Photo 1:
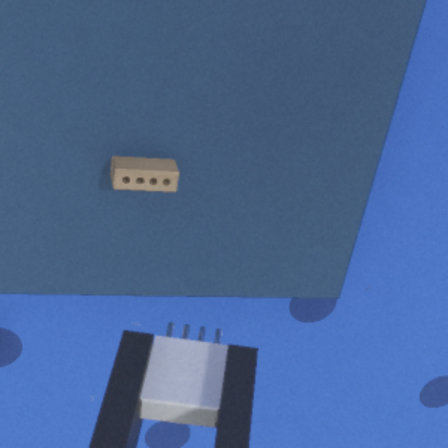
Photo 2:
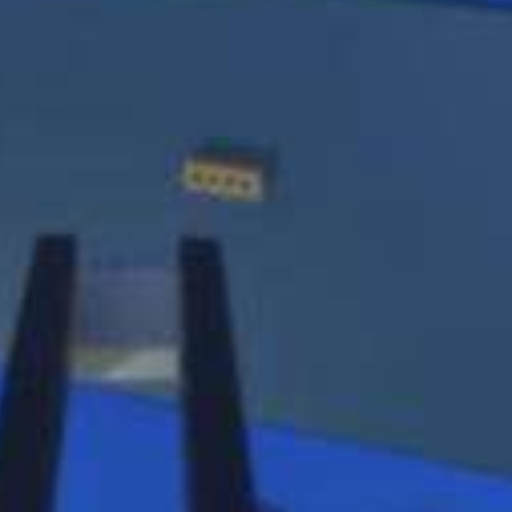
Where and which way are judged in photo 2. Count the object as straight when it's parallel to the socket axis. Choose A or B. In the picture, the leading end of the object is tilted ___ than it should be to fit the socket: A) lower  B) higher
B
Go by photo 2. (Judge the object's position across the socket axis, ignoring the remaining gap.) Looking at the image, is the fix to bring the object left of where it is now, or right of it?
The fix is to bring it right.
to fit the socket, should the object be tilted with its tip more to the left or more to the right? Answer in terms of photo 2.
right
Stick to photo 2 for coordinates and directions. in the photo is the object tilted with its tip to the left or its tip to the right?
left
